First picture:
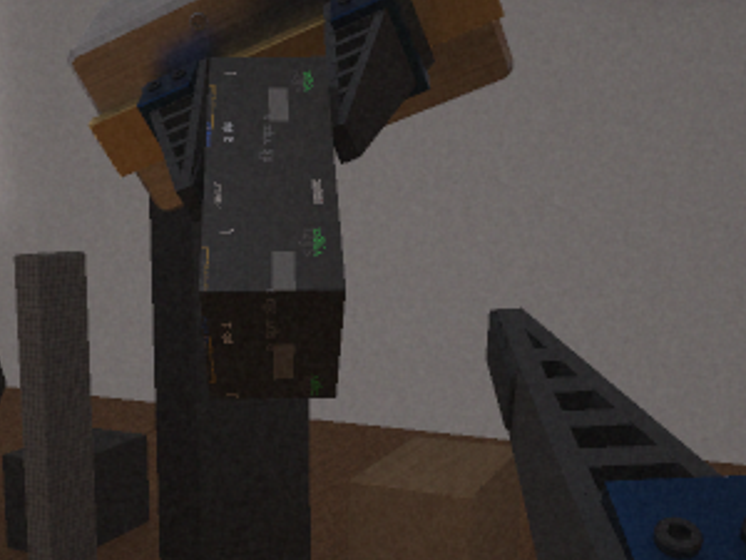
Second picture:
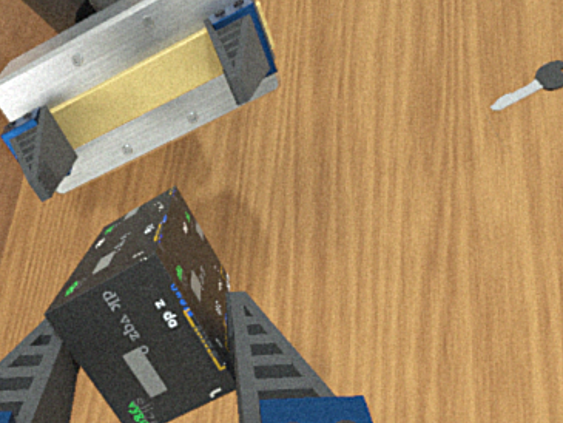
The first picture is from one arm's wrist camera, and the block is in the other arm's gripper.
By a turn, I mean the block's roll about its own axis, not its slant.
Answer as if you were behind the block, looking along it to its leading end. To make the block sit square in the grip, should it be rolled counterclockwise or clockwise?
clockwise
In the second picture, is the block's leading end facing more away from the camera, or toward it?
away
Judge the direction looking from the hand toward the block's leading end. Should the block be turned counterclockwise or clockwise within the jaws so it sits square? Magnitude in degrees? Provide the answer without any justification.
26 degrees clockwise
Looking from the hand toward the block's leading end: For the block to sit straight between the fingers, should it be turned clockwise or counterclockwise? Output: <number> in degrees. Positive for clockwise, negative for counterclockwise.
26
